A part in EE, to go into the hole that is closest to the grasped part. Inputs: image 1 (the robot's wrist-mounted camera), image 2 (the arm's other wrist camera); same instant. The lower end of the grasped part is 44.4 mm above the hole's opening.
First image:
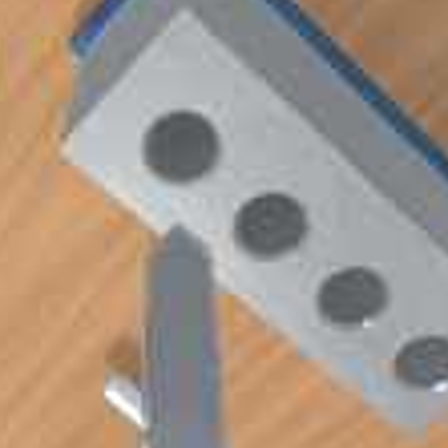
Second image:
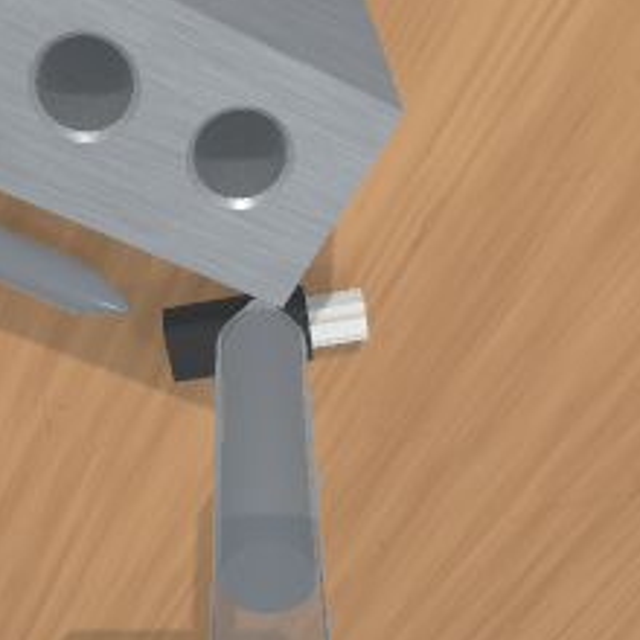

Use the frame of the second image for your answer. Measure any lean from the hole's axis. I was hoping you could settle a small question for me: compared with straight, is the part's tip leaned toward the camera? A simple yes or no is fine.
No
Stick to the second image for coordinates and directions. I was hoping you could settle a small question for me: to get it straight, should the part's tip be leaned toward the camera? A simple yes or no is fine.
Yes
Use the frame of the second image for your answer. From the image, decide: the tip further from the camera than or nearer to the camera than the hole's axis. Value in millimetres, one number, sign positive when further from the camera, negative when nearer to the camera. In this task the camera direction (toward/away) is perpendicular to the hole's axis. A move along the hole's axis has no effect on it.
2.4
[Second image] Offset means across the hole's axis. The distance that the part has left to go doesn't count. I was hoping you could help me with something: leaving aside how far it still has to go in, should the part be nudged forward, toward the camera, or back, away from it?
forward
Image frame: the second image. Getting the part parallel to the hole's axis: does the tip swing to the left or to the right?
Left
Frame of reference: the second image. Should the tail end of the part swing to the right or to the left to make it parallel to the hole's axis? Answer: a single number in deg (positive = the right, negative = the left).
2
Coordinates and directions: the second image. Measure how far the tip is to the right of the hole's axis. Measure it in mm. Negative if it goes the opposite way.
0.5
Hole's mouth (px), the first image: (181, 150)
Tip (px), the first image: (177, 231)
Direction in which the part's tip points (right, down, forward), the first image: [0.04, -0.67, 0.75]
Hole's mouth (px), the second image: (240, 158)
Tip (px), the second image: (259, 306)
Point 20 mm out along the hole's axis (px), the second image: (246, 214)
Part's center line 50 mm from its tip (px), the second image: (266, 516)
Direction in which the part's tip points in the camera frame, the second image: [0.04, -0.67, 0.75]
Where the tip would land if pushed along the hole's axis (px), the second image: (244, 171)
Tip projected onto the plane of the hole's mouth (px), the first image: (181, 139)
